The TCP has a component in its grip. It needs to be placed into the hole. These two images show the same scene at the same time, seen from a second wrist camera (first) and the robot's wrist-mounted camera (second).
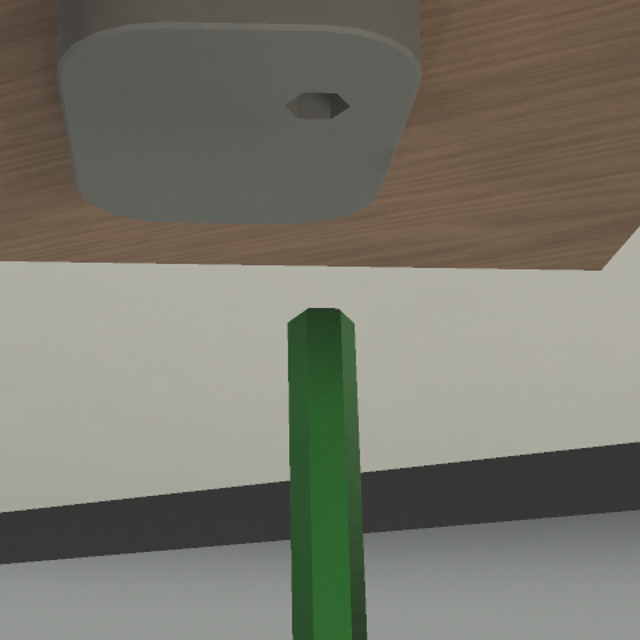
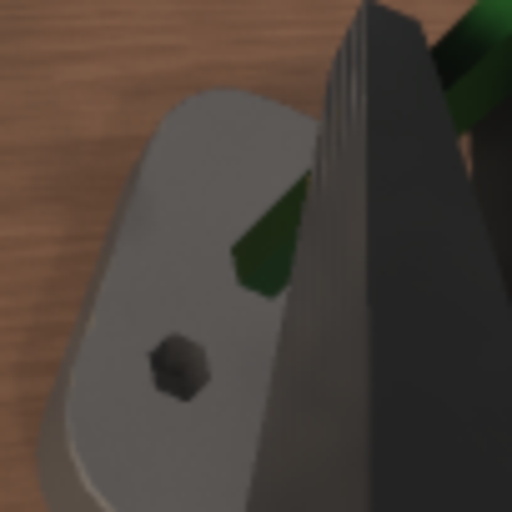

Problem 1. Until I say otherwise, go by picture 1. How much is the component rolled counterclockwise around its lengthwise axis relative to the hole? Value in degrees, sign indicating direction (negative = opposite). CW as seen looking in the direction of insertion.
+1
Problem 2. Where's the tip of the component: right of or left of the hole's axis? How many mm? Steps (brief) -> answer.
Tip at (320, 319), hole at (317, 106)
Gap along the axis ≈ 23.6 mm
Pushed straight in, it lands at (317, 106)
Its miss has a component of 0.1 px right
Scale that way ≈ 9.55 px/mm
Offset = 0.1 / 9.55 = 0.0 mm
Final answer: 0.0 mm
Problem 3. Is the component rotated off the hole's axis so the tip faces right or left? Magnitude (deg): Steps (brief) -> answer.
Tip at (320, 319)
30 mm back along its center line: (329, 615)
If it were straight, that would be at (325, 624)
The difference has a component of 3.3 px right
At about 10.9 px/mm, that's 3.3 / 10.9 = 0.3 mm
Its back end leans asin(0.3 / 30) = 1° that way, so its tip points left
Final answer: 1° left
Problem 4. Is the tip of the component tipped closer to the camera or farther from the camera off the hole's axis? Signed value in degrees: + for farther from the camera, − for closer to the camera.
+9
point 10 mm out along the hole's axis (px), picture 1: (318, 194)
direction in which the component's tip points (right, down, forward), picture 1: [0.01, -0.90, 0.44]
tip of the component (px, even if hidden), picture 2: (262, 262)
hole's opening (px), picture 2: (180, 367)
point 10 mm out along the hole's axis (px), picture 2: (213, 324)
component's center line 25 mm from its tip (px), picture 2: (361, 170)
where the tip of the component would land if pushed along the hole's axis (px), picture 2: (179, 367)
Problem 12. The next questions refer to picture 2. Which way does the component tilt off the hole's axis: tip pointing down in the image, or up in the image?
up
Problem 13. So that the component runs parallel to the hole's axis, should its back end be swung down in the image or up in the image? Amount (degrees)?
9° up
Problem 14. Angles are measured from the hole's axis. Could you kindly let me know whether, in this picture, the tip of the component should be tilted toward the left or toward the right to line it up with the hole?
The tip should be tilted toward the left.
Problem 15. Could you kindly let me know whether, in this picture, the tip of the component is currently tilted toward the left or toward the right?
The tip is tilted toward the right.
